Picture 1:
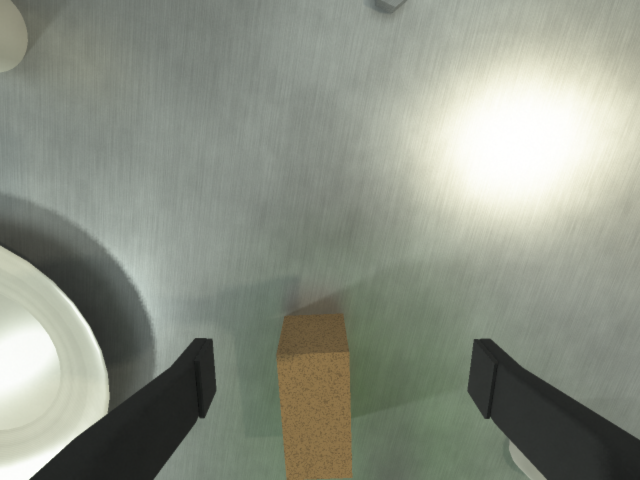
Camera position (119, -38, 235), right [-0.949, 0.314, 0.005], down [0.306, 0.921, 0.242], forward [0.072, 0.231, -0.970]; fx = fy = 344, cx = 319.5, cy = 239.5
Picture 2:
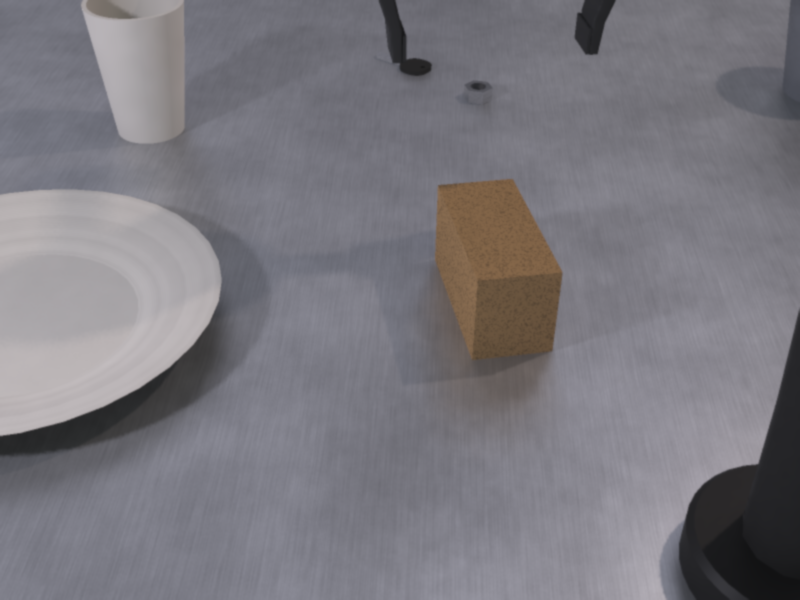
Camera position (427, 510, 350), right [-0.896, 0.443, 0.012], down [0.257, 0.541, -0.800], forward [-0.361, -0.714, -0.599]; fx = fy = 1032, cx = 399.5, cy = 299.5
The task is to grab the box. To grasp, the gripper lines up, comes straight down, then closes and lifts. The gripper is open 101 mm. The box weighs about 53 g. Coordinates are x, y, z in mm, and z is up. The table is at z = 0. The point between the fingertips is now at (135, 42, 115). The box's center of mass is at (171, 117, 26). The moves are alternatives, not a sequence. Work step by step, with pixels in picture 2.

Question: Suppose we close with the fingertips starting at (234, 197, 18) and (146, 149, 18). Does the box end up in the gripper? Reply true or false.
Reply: Open fingertips: (463, 398) and (564, 296)
Their height above the table: 18 mm
Way in: clear.
The fingers overlap it by 33 mm from their tips.
They only catch its edge, so the first finger pushes it aside.
Answer: false

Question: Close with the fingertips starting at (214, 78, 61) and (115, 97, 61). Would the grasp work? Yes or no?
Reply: Open fingertips: (393, 194) and (566, 172)
Their height above the table: 61 mm
Way in: clear.
Between the pads: nothing. They close 9 mm short of it.
Answer: No
